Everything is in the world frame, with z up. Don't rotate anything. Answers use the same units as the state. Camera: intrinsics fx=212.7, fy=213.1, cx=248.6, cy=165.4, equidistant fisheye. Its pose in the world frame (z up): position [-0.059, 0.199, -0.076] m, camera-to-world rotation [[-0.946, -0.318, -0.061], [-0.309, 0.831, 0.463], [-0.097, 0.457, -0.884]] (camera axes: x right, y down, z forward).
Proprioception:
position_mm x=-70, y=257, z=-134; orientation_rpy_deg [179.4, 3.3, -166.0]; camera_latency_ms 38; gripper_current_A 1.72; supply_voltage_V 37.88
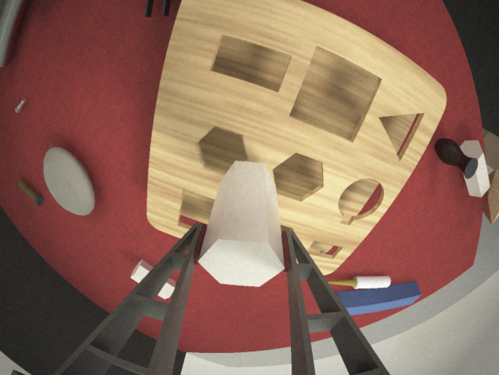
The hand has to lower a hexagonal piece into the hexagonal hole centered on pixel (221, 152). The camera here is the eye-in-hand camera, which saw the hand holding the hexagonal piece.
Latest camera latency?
38 ms
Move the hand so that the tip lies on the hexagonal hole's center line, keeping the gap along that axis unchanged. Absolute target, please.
x=-51, y=250, z=-134
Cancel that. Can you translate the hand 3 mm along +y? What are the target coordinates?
x=-70, y=260, z=-134
